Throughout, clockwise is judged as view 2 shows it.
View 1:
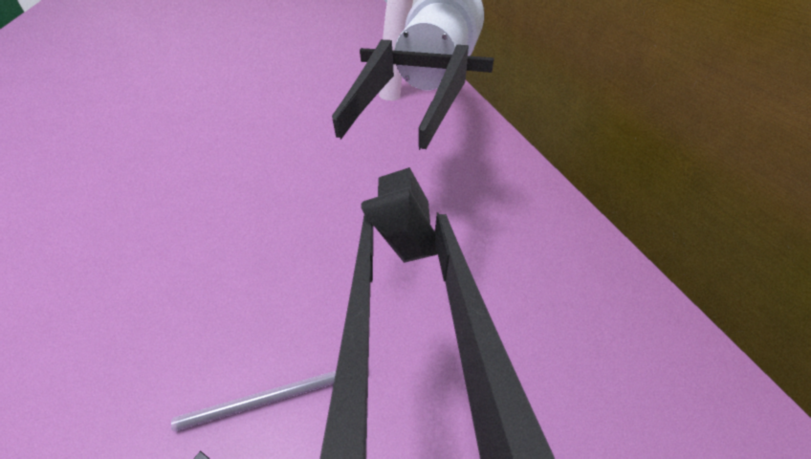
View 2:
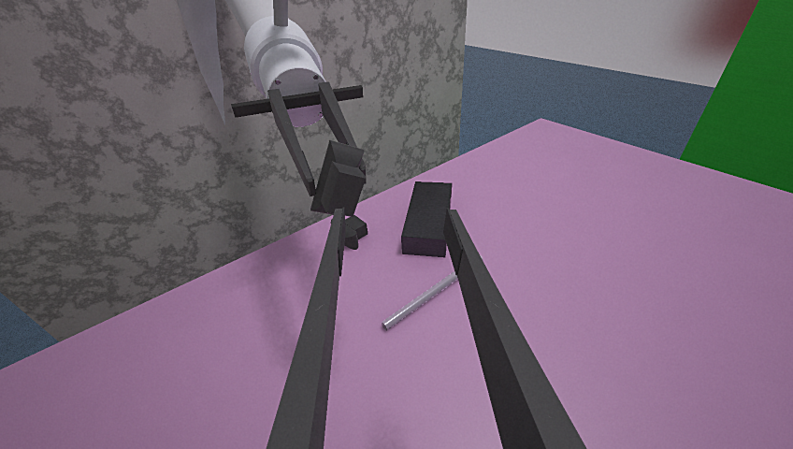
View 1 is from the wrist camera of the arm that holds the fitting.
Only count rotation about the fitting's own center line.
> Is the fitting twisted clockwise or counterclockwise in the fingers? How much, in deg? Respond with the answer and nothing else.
26° clockwise
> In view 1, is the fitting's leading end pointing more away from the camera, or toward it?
away
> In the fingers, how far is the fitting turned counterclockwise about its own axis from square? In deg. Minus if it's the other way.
-26
